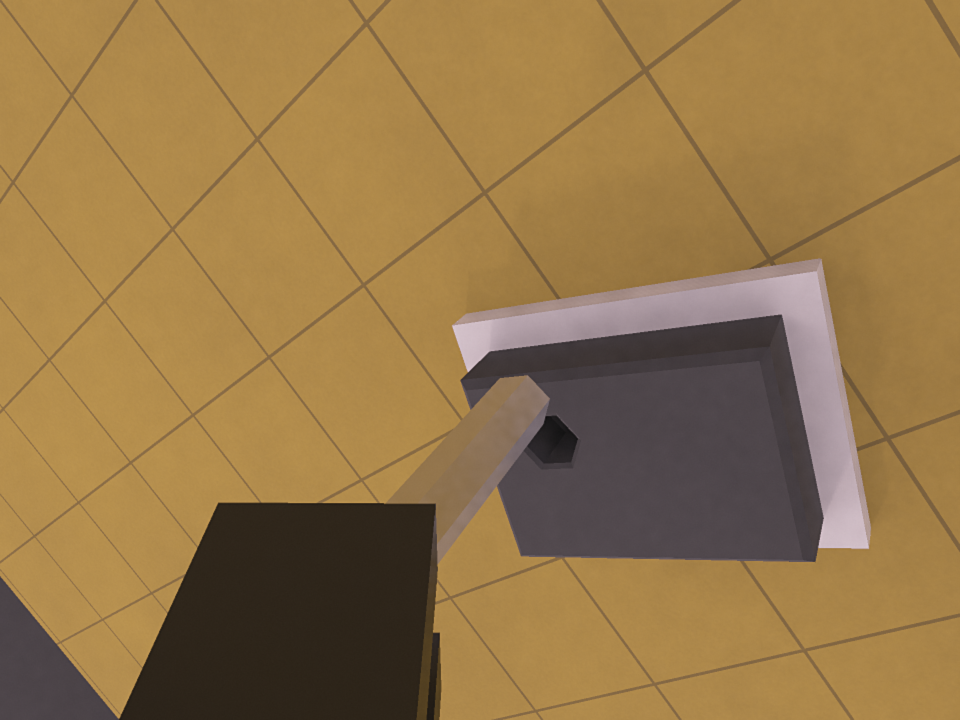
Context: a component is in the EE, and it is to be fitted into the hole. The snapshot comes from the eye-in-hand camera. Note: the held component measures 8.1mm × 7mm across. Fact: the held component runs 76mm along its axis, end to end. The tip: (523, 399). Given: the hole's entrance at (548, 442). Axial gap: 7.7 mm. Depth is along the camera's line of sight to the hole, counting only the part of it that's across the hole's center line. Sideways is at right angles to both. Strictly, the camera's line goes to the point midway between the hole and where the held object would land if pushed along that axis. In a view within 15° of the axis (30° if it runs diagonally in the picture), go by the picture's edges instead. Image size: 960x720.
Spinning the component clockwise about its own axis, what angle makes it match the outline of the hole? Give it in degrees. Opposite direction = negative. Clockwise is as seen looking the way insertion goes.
0
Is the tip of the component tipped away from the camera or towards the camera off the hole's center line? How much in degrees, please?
0°
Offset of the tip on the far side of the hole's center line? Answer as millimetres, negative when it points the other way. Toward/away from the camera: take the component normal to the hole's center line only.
-9
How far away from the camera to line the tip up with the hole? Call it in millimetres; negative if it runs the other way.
+9
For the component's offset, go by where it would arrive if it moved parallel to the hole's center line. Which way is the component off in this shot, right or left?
It's off to the left.
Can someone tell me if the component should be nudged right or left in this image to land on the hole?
It should be nudged right.
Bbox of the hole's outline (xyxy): [521, 417, 575, 465]
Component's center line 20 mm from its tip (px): (452, 484)
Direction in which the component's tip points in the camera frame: [0.43, -0.43, 0.79]
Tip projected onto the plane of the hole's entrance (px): (545, 373)
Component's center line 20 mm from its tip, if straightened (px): (451, 483)
